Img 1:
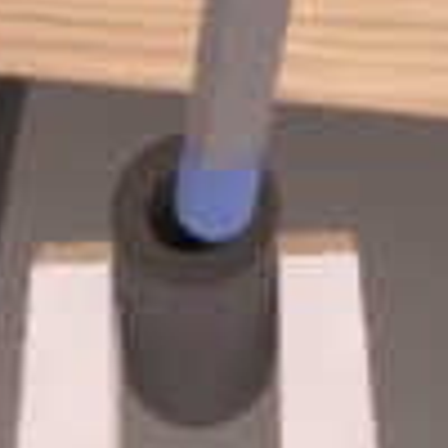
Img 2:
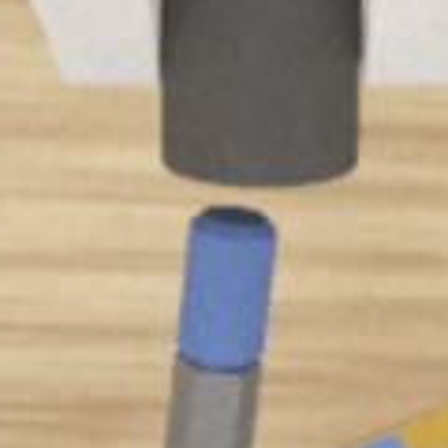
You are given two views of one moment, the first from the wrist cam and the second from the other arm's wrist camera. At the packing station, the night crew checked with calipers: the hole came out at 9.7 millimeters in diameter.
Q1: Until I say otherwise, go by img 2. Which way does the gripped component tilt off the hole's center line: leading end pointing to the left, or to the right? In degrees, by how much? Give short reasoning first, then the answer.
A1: Leading end at (235, 215)
20 mm back along its center line: (209, 434)
If it were straight, that would be at (233, 434)
The difference has a component of 23.3 px to the left
At about 11.4 px/mm, that's 23.3 / 11.4 = 2.0 mm
Its tail end leans asin(2.0 / 20) = 6° that way, so its leading end points to the right
Final answer: right, 6°
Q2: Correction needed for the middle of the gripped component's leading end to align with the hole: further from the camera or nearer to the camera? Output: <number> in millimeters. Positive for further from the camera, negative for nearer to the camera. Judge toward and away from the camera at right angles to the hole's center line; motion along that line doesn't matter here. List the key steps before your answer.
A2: Img 2: leading end at (235, 215), hole at (260, 158)
Img 1: leading end at (214, 207), hole at (194, 206)
Let g be the gap along the axis, d the offset away from img 2's camera, and s the offset to the right in img 2
s ≈ -2.1 mm
In img 2 it looks 4.8 mm out along the axis: 0.96 g - 0.28 d = 4.8
In img 1 it looks -0.2 mm out along the axis: 0.51 g + 0.86 d + 0.05 s = -0.2
Solving: g = 4.2 mm, d = -2.6 mm
Final answer: 2.6
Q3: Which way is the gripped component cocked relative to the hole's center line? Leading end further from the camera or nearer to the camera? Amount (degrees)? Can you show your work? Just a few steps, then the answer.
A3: Leading end at (235, 215)
20 mm back along its center line: (209, 434)
If it were straight, that would be at (233, 434)
The difference has a component of 1.7 px nearer to the camera
At about 5.35 px/mm, that's 1.7 / 5.35 = 0.3 mm
Its tail end leans asin(0.3 / 20) = 1° that way, so its leading end points further from the camera
Final answer: further, 1°
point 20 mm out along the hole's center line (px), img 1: (189, 92)
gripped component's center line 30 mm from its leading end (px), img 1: (243, 29)
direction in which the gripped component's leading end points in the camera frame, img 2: [0.12, -0.98, -0.13]
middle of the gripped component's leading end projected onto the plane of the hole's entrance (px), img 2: (235, 167)
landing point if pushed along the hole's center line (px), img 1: (214, 230)
